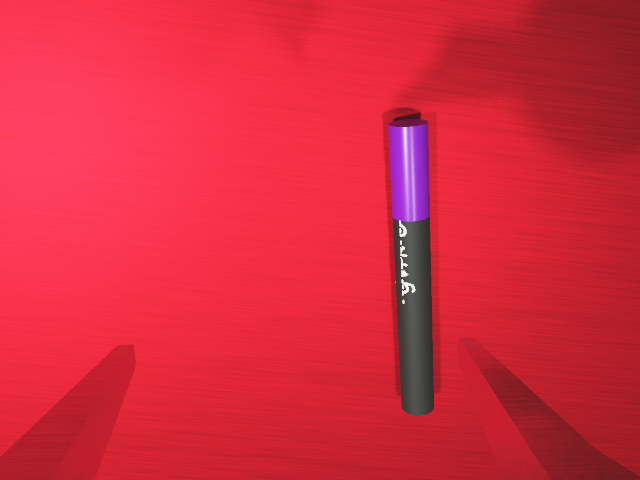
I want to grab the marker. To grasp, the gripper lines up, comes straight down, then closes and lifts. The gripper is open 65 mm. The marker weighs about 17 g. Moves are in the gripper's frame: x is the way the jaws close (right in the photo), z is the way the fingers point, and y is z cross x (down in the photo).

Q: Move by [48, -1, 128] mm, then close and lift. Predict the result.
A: The fingers miss it, and close on air.

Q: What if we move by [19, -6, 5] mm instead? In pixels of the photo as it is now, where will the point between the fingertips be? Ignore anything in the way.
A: [387, 309]

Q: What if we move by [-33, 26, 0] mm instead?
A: [148, 457]

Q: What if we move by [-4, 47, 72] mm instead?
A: [285, 358]

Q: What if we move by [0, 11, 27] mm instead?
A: [297, 331]

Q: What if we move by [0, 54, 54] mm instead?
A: [298, 406]

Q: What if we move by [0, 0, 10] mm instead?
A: [297, 326]

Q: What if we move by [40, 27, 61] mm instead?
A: [423, 319]
